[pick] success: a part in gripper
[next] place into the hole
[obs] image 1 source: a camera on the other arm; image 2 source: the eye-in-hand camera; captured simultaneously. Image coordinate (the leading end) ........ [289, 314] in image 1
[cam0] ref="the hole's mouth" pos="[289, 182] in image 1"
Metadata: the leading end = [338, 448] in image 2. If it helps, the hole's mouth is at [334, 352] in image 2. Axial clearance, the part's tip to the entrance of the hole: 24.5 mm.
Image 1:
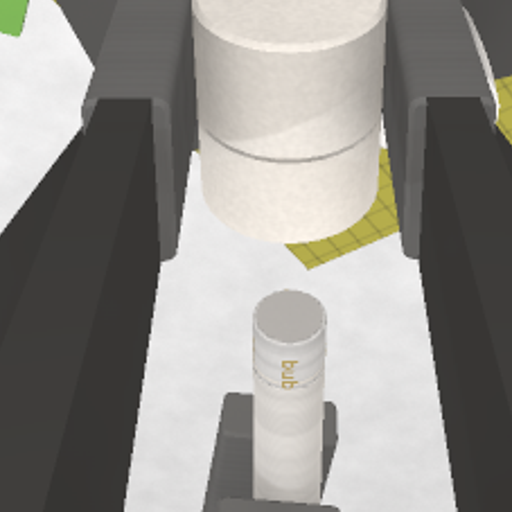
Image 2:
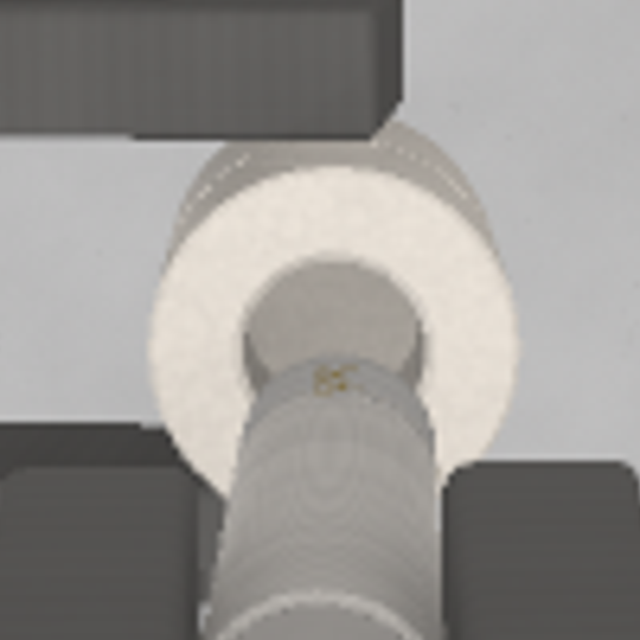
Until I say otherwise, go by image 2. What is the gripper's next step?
It's lined up and straight, so push it straight in.
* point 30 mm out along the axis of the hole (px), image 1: [290, 341]
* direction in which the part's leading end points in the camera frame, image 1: [0.02, -0.87, -0.48]
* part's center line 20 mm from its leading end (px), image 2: [330, 551]
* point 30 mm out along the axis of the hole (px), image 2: [339, 471]
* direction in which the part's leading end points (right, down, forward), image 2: [0.00, -0.25, 0.97]
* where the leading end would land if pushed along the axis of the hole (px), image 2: [334, 353]
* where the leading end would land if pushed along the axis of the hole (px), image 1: [289, 182]
